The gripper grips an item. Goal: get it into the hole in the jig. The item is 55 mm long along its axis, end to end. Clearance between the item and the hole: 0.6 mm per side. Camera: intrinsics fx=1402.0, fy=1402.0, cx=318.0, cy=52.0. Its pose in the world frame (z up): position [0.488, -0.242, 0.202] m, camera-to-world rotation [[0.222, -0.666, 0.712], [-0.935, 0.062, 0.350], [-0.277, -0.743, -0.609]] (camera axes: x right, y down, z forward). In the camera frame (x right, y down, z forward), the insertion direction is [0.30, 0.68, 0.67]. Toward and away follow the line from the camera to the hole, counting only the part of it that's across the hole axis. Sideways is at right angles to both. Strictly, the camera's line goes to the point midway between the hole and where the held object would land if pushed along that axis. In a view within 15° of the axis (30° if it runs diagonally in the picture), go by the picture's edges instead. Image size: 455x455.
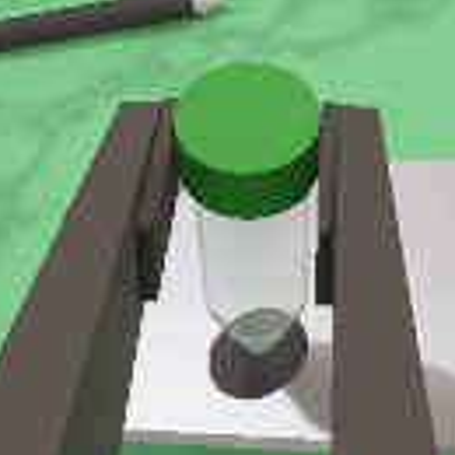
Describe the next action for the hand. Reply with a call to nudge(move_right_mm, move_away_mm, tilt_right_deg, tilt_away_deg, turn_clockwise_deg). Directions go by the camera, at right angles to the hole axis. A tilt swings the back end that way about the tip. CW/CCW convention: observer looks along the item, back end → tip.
nudge(-1.0, 0.8, -14, 10, 0)

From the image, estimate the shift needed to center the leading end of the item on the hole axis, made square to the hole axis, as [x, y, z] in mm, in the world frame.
[-0.1, 1.3, 0.0]

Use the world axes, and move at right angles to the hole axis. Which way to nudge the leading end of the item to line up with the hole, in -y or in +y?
+y

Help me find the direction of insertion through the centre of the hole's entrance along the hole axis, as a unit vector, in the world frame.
[0.09, 0.00, -1.00]

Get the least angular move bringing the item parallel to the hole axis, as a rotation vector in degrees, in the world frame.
[-17, -1, -1]

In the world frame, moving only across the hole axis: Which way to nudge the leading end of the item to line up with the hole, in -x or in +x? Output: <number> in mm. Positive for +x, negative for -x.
-0.1

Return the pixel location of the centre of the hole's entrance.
(257, 352)

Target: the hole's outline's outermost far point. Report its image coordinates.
(236, 317)

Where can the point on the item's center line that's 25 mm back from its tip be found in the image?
(254, 251)

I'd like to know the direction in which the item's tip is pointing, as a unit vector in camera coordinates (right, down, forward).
[0.00, 0.69, 0.72]

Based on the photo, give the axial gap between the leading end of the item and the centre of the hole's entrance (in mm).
2.9 mm

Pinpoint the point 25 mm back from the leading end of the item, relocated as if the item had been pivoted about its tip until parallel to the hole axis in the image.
(204, 250)

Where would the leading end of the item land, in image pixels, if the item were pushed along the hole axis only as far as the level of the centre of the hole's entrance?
(264, 352)
